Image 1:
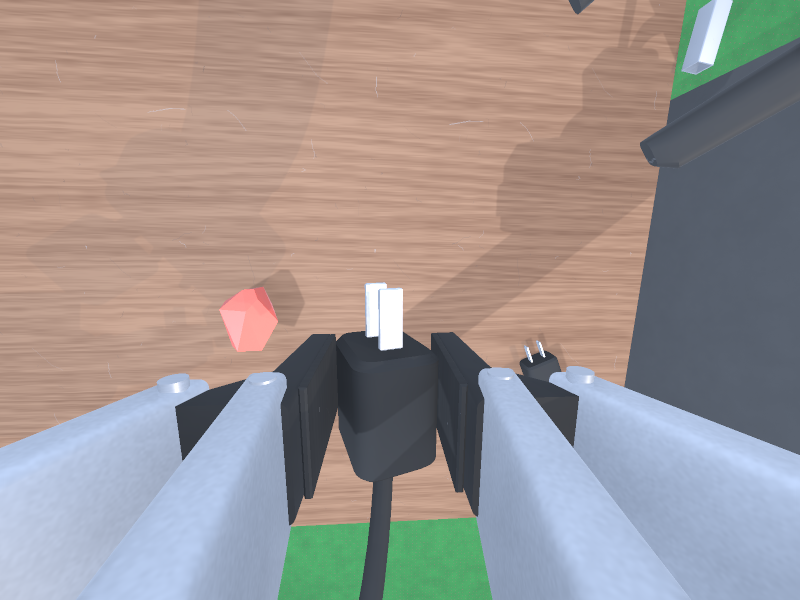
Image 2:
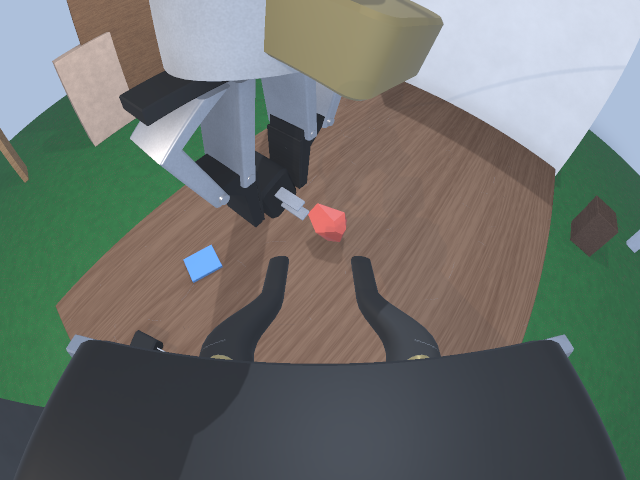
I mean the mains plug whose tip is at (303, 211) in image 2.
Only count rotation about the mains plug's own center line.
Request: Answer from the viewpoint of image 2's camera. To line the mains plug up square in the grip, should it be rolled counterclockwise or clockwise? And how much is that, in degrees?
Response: 19.1 deg clockwise
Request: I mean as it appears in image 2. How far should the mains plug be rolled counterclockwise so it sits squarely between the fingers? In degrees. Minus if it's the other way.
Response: -19.1
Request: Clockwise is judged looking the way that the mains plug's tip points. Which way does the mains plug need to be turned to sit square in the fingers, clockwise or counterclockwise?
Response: Counterclockwise
